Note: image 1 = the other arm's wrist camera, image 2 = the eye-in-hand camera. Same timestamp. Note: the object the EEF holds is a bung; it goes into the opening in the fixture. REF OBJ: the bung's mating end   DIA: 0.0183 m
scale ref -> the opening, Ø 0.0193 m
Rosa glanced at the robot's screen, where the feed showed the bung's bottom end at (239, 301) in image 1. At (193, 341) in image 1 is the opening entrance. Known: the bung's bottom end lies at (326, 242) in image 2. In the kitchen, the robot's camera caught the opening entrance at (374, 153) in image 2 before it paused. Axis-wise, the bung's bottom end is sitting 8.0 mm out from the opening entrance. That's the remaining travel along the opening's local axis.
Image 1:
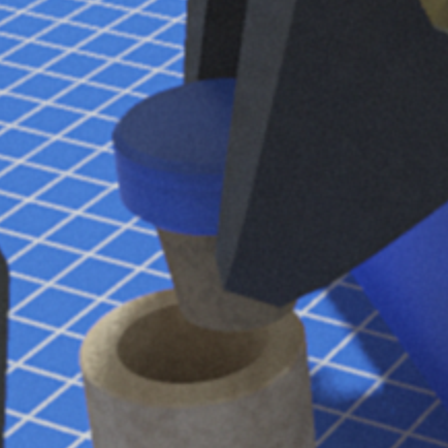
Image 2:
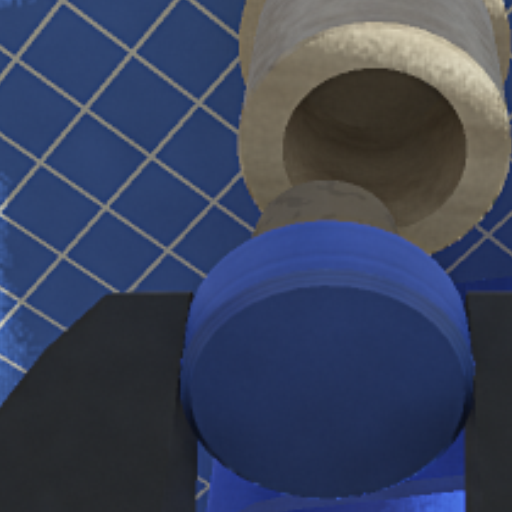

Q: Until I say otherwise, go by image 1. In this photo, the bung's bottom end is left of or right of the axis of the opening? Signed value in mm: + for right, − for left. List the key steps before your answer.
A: Leading end at (239, 301), opening at (193, 341)
Gap along the axis ≈ 8.0 mm
Pushed straight in, it lands at (245, 354)
Its miss has a component of 49.9 px right
Scale that way ≈ 8.01 px/mm
Offset = 49.9 / 8.01 = 6.2 mm
So: +6.2
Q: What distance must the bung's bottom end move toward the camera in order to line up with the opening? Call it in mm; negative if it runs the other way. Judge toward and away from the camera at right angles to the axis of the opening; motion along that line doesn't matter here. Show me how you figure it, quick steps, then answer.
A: Image 1: leading end at (239, 301), opening at (193, 341)
Image 2: leading end at (326, 242), opening at (374, 153)
Let g be the gap along the axis, d the offset away from image 1's camera, and s the offset to the right in image 1
s ≈ 6.2 mm
In image 1 it looks 4.3 mm out along the axis: 0.84 g + 0.54 d - 0.01 s = 4.3
In image 2 it looks -4.9 mm across the axis (right is positive): 1.0 d - 0.07 s = -4.9
Solving: g = 8.1 mm, d = -4.5 mm
So: -4.5
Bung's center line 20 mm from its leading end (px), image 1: (224, 156)
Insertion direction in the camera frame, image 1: [0.00, 0.86, 0.52]
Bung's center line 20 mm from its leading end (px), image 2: (327, 363)
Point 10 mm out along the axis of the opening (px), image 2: (374, 202)
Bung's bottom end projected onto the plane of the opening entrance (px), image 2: (328, 202)
